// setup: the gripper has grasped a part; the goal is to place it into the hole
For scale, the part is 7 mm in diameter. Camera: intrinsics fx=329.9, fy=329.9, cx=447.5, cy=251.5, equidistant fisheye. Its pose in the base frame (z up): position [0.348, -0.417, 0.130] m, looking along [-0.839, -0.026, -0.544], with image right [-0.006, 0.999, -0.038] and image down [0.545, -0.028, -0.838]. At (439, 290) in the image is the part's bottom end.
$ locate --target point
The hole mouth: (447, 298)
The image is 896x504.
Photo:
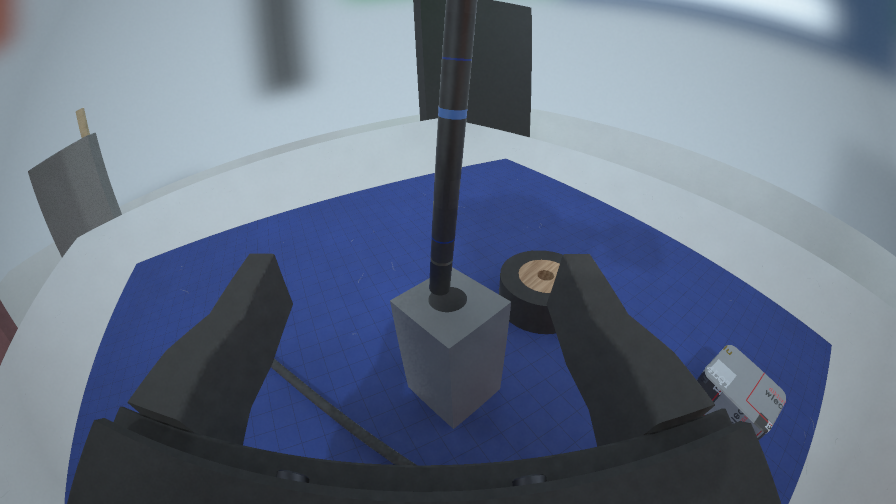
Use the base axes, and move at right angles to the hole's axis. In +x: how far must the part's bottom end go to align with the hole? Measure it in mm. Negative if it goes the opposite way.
-0.3
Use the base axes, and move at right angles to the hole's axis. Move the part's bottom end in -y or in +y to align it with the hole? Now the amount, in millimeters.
+y, 2.7 mm
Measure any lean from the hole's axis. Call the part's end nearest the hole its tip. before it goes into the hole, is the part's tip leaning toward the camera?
no
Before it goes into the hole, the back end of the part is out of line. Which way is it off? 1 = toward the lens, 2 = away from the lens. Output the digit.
1
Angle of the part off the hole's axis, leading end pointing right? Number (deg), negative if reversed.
-5.9
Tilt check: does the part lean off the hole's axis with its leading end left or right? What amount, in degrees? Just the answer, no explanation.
Left, 5.9 degrees
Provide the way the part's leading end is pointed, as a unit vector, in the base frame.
[-0.06, -0.11, -0.99]
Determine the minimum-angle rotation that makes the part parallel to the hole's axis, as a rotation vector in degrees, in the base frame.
[6, -4, 0]
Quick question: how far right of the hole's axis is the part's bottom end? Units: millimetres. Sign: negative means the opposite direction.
-2.7
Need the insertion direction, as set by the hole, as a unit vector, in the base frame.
[0.00, 0.00, -1.00]
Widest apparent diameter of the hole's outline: 39 px
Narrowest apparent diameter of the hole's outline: 25 px
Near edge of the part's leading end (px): (439, 295)
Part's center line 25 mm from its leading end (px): (443, 227)
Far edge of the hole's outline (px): (446, 286)
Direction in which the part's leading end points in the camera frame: [-0.07, 0.80, 0.60]
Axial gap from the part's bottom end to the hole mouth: 4.2 mm
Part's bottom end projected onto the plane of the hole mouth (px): (440, 299)
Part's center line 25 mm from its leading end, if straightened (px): (434, 225)
